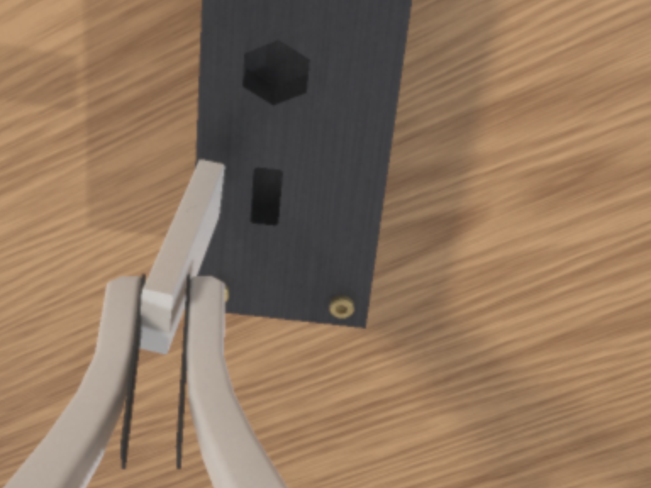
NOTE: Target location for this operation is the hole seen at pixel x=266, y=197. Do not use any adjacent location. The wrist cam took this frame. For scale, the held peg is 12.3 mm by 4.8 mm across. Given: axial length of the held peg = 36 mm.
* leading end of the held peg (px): [208, 189]
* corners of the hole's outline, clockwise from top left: [253, 166], [283, 169], [278, 226], [249, 223]
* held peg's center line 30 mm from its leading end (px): [165, 296]
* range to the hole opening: 20.1 cm
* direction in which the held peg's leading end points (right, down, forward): [0.21, -0.46, 0.86]
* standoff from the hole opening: 6 mm
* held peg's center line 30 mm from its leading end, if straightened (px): [185, 296]
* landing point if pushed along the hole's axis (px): [213, 170]
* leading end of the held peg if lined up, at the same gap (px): [263, 216]

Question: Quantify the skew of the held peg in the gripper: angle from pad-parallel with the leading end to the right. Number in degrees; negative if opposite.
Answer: +12

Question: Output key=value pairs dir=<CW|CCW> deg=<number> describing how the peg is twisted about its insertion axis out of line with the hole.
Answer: dir=CW deg=3

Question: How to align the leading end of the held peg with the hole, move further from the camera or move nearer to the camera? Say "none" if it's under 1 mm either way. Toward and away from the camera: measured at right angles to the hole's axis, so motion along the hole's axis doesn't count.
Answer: further

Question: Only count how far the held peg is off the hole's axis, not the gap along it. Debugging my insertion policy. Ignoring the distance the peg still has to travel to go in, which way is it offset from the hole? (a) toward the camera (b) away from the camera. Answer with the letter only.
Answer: a

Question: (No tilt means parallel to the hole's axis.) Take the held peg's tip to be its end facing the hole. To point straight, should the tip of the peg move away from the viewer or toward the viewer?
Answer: away

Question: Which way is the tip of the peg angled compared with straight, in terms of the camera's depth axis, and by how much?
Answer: Toward the camera, 2°

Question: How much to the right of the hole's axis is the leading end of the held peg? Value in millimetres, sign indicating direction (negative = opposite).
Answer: -11

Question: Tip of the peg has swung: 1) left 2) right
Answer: 2

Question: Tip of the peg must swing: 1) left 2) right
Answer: 1

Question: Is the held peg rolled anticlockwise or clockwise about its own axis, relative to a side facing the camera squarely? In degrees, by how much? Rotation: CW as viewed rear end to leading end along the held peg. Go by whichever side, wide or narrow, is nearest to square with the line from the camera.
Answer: anticlockwise, 13°

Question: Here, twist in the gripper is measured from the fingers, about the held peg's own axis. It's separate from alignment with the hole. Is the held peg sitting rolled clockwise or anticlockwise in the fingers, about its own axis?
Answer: clockwise
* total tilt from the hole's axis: 6°
